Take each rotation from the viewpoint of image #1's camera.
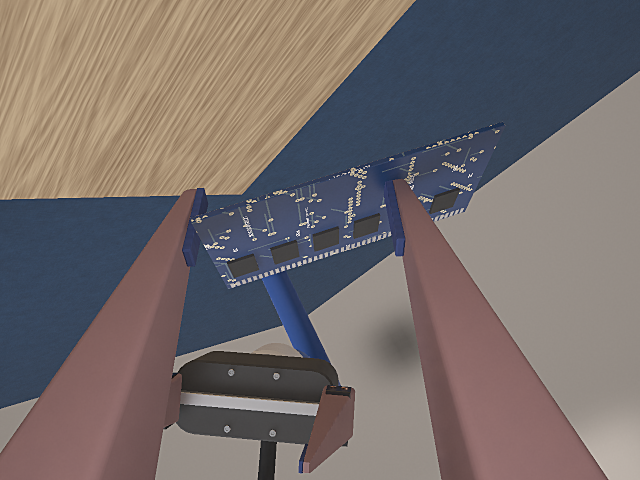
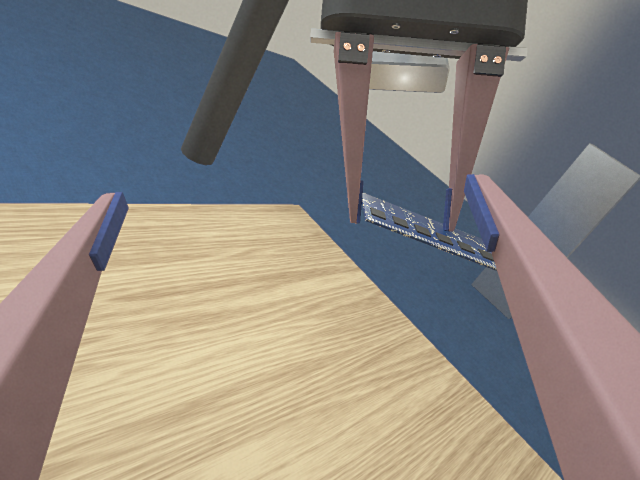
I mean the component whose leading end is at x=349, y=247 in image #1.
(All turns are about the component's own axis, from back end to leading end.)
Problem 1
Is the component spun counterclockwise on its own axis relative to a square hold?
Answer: yes

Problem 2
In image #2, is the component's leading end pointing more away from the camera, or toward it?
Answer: toward
